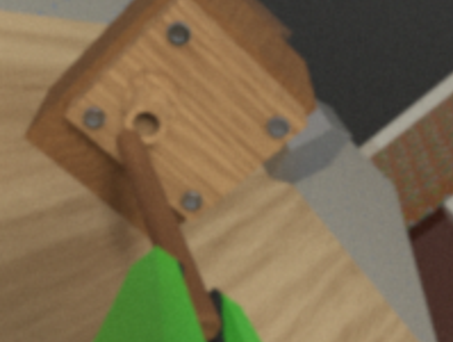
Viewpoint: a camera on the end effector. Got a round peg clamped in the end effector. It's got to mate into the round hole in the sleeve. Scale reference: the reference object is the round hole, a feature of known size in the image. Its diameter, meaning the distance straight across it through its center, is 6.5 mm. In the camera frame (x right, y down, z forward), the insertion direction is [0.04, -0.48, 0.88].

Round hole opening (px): [146, 124]
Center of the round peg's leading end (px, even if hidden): [127, 138]
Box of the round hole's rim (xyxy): [132, 111, 160, 136]
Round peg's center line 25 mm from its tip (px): [152, 200]
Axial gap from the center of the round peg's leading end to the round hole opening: 9 mm
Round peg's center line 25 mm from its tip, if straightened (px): [112, 198]
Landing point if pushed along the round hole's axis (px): [132, 120]
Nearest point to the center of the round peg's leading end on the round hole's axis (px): [142, 142]
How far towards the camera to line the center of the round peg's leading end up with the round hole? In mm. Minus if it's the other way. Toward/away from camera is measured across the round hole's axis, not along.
0
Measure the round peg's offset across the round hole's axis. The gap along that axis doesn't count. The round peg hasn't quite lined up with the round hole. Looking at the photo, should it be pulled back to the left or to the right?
It should be pulled back to the right.
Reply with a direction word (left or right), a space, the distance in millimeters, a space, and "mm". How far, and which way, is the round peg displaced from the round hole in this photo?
left 3 mm
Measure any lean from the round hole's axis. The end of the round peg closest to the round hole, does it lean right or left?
It leans left.
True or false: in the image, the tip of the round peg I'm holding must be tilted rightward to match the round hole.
True
